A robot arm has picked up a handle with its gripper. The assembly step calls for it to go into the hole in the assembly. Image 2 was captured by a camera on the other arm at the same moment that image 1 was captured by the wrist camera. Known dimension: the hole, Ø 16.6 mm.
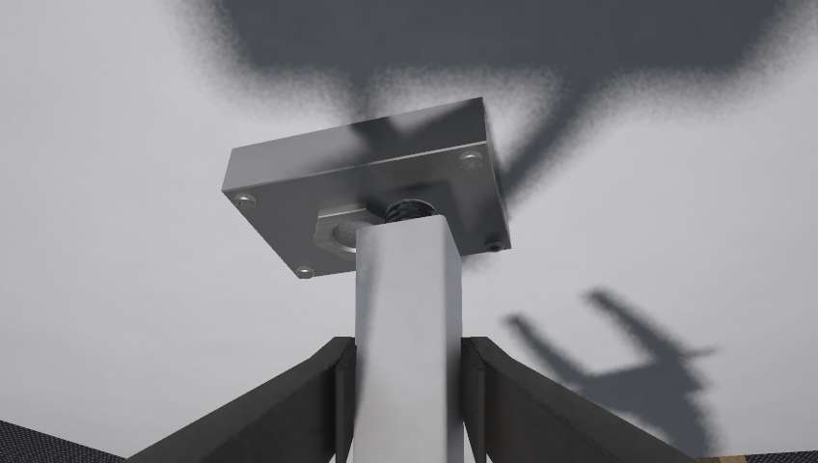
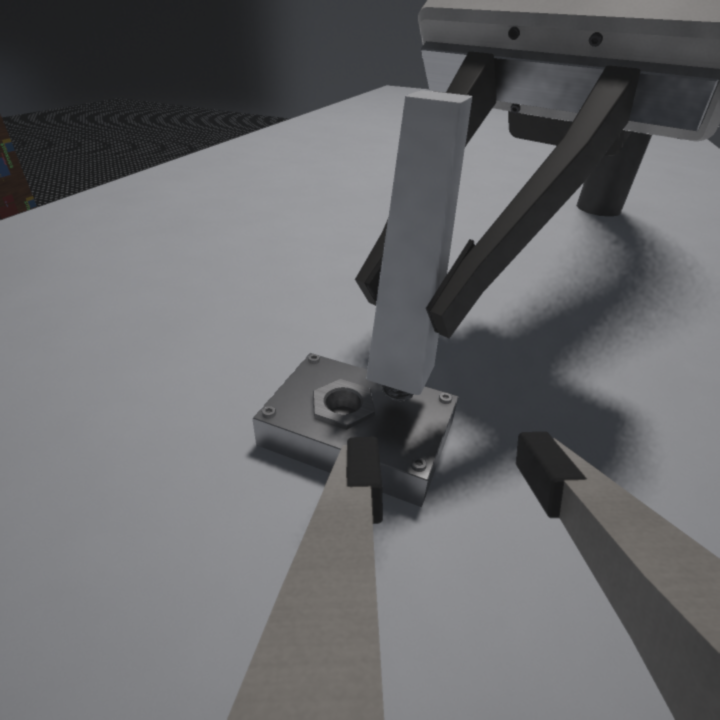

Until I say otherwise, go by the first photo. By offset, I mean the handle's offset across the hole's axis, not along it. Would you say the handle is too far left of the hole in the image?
No

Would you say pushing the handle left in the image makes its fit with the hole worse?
No

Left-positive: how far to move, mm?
16.6 mm

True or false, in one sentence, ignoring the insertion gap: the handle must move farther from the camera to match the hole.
True, it must move farther from the camera.
